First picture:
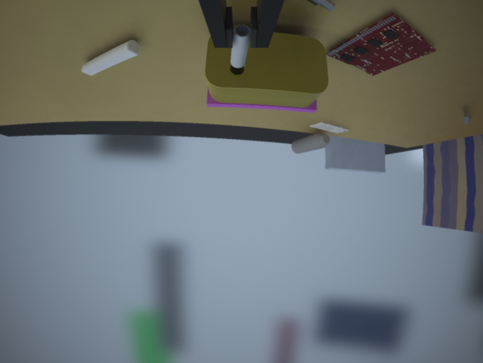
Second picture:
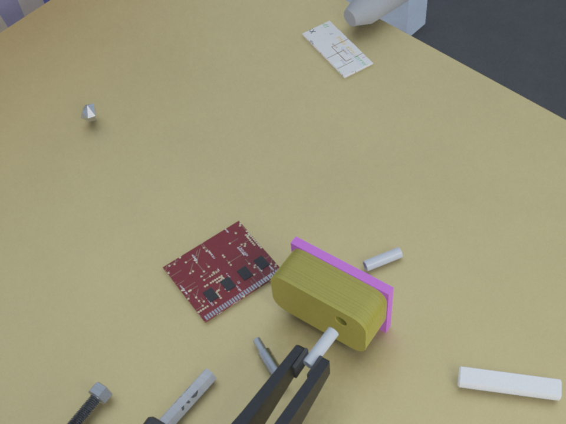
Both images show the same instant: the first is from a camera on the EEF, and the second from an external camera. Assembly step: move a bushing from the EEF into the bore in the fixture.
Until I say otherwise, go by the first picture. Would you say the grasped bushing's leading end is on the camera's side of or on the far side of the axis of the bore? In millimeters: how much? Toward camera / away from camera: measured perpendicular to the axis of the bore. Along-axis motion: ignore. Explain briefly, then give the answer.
The first picture: tip at (237, 61), bore at (237, 68)
The second picture: tip at (333, 331), bore at (340, 321)
Let g be the gap along the axis, d the offset away from the first picture's camera, and s the offset to the right in the first picture
s ≈ 0.0 mm
In the first picture it looks 3.4 mm out along the axis: 0.47 g + 0.88 d = 3.4
In the second picture it looks 7.5 mm out along the axis: 0.91 g + 0.39 d + 0.11 s = 7.5
Solving: g = 8.5 mm, d = -0.7 mm
Answer: 0.7 mm to the camera's side
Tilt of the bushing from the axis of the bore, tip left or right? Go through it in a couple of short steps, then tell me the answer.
Tip at (237, 61)
20 mm back along its center line: (241, 39)
If it were straight, that would be at (238, 40)
The difference has a component of 2.0 px right
At about 2.24 px/mm, that's 2.0 / 2.24 = 0.9 mm
Its tail end leans asin(0.9 / 20) = 3° that way, so its tip points left
Answer: Left
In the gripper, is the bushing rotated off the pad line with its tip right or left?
Left
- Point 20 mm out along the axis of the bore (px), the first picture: (238, 49)
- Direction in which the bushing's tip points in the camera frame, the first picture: [-0.08, 0.07, 0.99]
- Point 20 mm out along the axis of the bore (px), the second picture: (323, 346)
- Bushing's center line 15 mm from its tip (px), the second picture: (319, 350)
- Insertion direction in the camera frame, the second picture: [0.56, -0.69, 0.46]
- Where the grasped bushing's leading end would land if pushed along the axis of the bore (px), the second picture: (340, 320)
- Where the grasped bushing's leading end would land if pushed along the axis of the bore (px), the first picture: (237, 69)
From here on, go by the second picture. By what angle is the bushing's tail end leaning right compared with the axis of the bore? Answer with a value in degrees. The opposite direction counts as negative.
-2
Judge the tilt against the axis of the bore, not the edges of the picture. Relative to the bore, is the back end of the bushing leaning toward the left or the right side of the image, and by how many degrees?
Toward the left side, 2 degrees
